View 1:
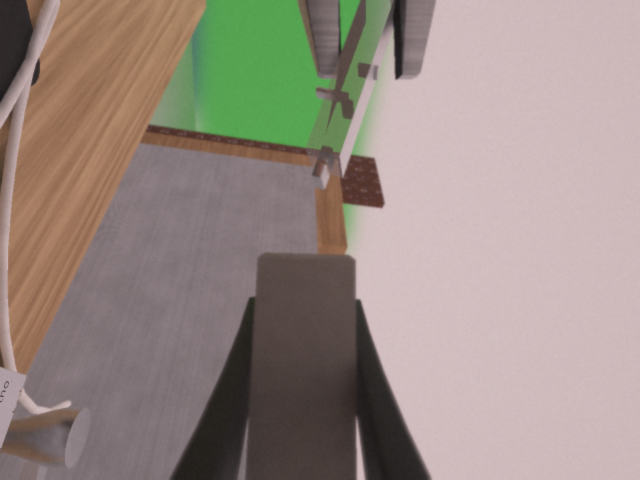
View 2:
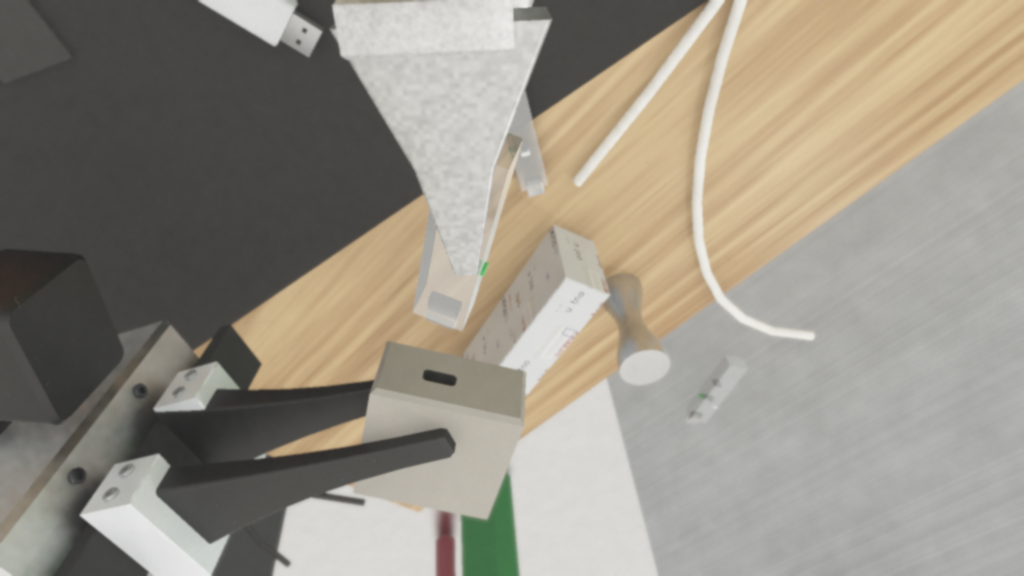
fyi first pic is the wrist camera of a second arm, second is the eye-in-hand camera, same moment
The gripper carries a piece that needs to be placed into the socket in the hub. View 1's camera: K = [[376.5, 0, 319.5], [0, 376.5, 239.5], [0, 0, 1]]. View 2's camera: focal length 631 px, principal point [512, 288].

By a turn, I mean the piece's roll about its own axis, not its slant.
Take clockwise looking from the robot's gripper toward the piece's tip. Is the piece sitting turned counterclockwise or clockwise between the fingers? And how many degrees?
14 degrees clockwise

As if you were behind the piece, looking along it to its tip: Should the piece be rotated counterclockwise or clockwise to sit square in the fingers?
Counterclockwise
